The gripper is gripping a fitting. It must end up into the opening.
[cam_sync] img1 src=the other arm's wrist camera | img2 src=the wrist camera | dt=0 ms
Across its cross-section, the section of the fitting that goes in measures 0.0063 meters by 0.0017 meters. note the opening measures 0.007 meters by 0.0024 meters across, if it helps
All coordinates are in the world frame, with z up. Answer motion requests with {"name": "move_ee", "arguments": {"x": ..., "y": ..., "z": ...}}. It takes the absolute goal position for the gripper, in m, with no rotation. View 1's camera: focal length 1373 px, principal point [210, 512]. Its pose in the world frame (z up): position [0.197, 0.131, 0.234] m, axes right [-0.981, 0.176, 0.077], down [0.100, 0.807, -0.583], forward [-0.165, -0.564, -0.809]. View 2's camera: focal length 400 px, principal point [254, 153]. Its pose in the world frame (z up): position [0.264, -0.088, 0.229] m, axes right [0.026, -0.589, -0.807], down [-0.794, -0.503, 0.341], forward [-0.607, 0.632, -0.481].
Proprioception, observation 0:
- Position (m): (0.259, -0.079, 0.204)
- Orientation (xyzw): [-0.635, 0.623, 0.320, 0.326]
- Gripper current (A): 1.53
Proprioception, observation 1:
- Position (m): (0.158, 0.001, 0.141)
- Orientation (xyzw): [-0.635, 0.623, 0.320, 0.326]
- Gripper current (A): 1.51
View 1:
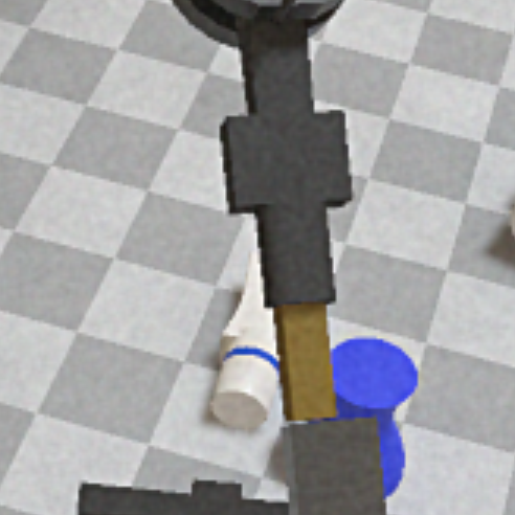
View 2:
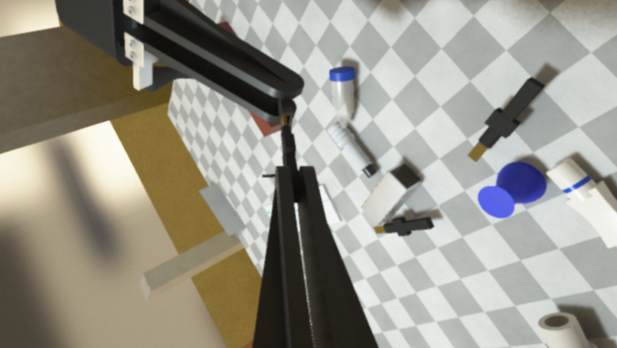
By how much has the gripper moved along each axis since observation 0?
(-0.101, 0.080, -0.063)
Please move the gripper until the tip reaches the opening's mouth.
{"name": "move_ee", "arguments": {"x": 0.156, "y": 0.000, "z": 0.139}}
